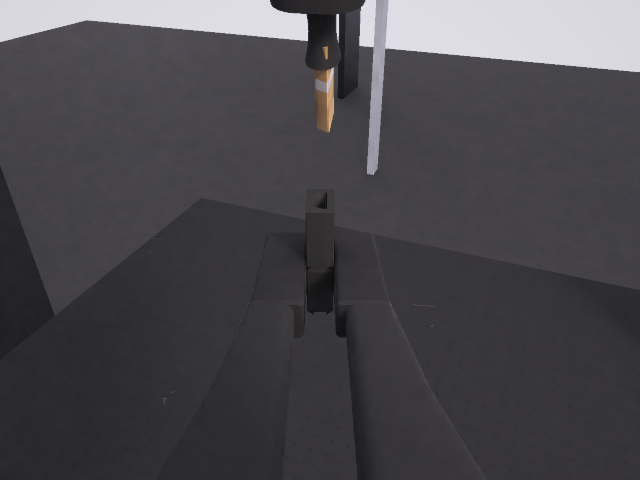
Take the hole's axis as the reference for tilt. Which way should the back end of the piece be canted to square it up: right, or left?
It should be canted right.

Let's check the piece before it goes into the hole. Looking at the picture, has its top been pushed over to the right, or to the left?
Left

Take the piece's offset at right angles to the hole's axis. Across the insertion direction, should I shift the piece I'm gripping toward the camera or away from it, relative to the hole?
I should shift it away from the camera.

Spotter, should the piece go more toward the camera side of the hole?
No

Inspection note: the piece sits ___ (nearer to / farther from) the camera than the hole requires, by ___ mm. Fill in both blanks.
Nearer to, 4.6 mm

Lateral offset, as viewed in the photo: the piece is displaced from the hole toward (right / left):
Right

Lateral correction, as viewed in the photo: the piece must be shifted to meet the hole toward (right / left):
Left

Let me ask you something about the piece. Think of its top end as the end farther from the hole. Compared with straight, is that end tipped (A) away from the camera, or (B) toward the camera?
B

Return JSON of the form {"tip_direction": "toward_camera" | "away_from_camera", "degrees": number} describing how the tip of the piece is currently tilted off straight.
{"tip_direction": "away_from_camera", "degrees": 13.0}

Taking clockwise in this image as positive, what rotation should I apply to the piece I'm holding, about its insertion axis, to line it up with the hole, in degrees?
-8.7°

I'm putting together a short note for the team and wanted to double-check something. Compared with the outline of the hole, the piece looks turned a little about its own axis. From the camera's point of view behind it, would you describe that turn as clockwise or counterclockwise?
Clockwise
